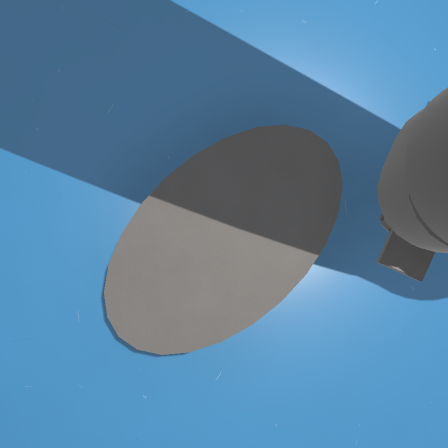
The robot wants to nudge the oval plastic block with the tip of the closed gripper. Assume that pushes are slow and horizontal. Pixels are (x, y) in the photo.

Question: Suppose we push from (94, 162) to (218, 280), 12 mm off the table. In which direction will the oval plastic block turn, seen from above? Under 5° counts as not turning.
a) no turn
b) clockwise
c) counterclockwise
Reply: c
